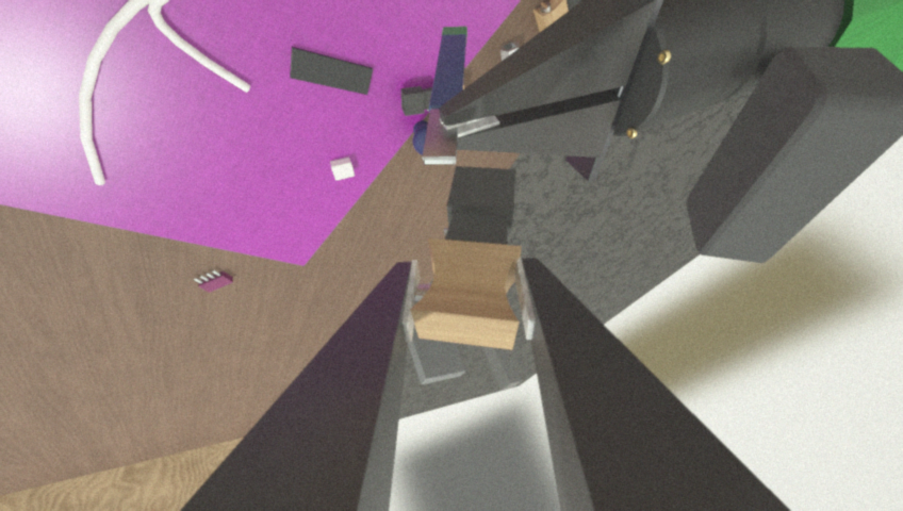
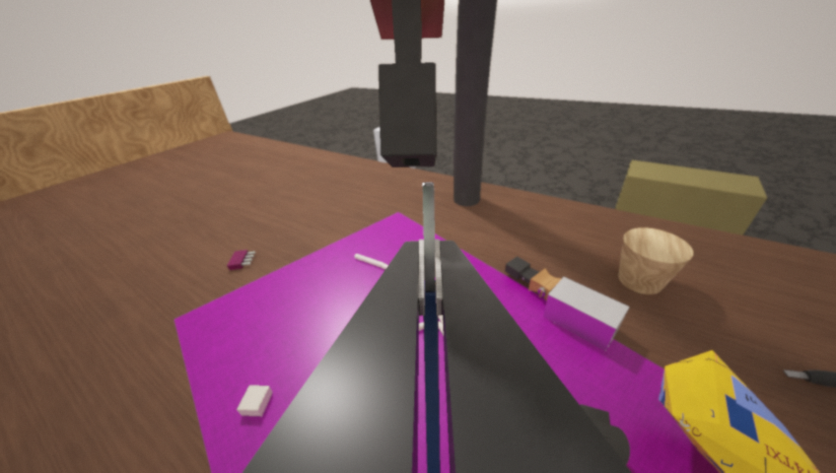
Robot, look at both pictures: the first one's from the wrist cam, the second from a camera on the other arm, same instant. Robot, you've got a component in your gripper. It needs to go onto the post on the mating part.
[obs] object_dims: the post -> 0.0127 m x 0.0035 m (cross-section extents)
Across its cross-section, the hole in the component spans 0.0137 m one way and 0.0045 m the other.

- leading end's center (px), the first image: (485, 181)
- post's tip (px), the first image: (439, 161)
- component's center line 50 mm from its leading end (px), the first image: (469, 294)
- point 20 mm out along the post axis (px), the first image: (434, 198)
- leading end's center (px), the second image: (410, 162)
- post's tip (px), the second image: (428, 182)
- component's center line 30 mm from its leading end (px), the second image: (409, 41)
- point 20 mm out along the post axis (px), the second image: (426, 117)
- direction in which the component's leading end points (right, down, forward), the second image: [0.01, 1.00, 0.10]
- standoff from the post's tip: 5.9 mm
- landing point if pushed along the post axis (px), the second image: (411, 184)
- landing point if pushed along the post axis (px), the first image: (485, 170)

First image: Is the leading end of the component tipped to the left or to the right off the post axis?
right

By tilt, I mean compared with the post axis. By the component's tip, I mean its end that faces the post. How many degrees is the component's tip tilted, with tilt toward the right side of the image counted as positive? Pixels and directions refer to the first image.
5°

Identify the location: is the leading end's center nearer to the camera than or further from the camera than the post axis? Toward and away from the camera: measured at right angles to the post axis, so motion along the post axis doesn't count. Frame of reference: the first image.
further

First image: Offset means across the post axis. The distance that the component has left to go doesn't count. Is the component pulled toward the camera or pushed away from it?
pushed

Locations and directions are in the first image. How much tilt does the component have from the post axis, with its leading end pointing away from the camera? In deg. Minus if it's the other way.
0

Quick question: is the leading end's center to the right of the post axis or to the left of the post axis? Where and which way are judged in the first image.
right

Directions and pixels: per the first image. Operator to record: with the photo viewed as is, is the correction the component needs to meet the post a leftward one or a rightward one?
Leftward

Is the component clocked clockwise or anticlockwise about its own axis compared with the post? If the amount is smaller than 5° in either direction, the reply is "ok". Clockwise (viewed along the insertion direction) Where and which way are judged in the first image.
ok
